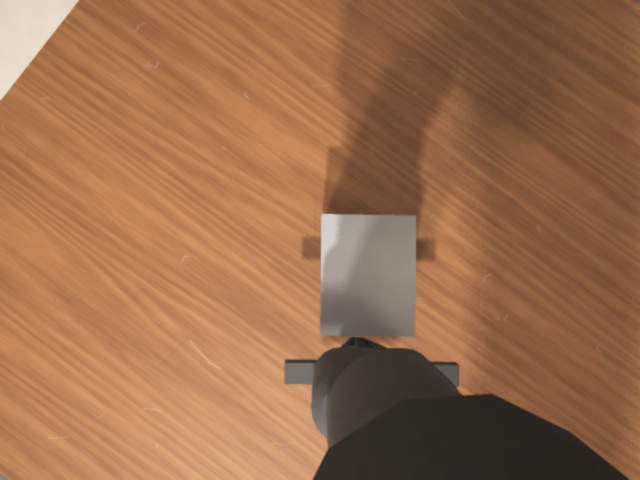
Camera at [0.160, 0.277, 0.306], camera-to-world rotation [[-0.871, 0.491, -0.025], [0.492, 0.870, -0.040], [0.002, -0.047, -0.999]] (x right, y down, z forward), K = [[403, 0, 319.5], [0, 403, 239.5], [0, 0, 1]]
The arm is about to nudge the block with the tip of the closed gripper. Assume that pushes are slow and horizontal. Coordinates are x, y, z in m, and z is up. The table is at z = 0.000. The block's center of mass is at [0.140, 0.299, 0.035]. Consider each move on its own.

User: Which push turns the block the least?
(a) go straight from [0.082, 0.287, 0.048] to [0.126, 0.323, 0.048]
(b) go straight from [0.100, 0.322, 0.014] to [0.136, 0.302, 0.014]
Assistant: (b)

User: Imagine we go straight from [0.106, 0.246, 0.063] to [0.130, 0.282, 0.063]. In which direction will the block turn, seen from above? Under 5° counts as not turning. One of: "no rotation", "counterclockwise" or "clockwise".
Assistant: no rotation

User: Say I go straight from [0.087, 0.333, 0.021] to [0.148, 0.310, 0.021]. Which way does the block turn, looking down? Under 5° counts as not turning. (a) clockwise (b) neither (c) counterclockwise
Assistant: a

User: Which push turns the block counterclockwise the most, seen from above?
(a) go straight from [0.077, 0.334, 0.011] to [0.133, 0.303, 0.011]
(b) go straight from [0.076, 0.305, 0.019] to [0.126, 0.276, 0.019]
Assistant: (b)

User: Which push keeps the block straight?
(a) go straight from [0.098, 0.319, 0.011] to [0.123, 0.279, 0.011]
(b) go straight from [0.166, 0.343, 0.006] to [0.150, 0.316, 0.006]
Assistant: (b)
